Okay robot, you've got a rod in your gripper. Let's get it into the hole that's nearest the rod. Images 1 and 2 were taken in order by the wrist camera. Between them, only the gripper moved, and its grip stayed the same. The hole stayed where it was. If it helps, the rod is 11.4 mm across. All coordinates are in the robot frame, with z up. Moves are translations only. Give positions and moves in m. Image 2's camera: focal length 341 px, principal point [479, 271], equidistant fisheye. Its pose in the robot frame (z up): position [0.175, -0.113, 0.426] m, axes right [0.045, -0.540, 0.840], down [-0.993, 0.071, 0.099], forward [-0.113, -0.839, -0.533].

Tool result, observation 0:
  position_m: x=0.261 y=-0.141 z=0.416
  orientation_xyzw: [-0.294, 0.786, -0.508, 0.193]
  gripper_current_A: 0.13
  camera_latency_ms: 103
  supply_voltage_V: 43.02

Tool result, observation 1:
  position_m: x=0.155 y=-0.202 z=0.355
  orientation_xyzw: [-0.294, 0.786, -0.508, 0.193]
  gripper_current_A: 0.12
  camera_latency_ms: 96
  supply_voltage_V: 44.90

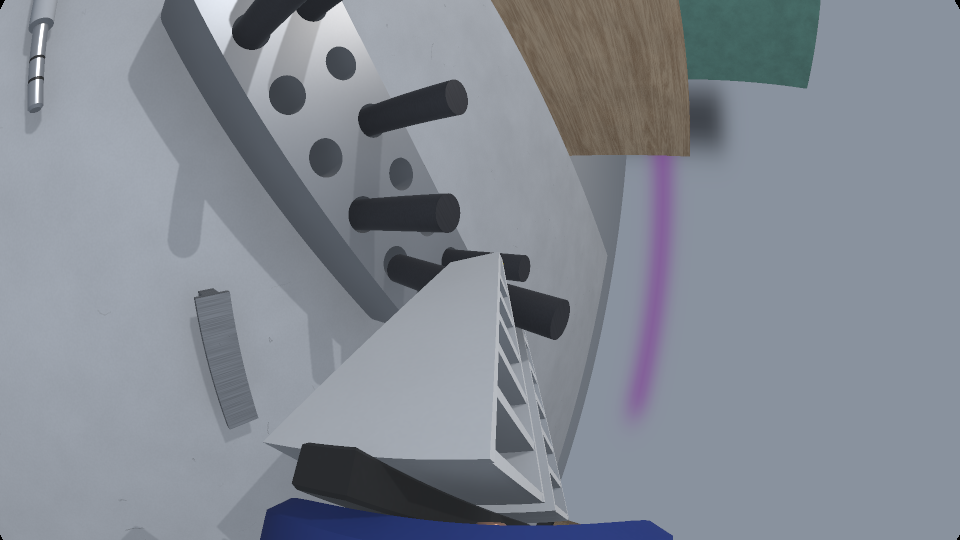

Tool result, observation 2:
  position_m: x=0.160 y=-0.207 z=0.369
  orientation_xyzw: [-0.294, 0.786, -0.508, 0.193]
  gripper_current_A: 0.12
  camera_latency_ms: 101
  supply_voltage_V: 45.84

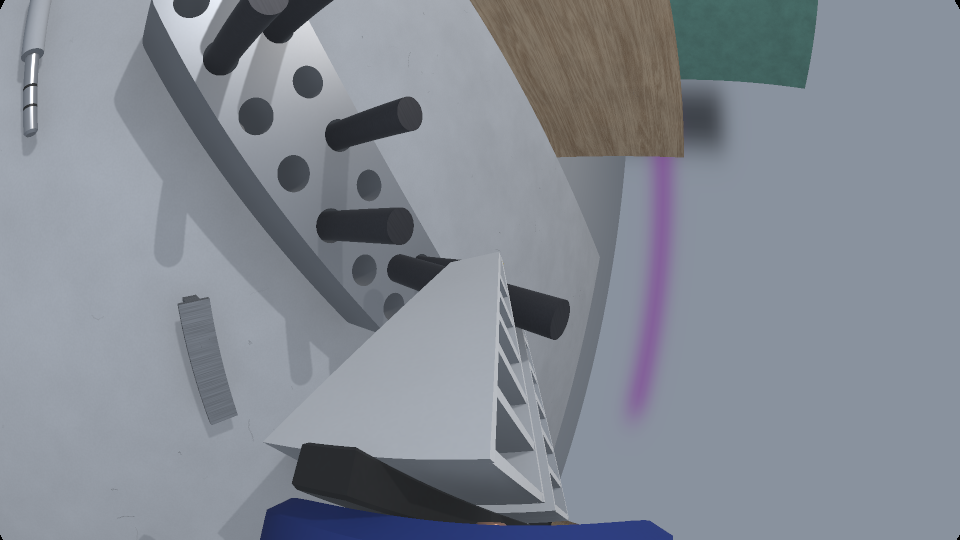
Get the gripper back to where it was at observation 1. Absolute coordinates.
x=0.155 y=-0.202 z=0.355
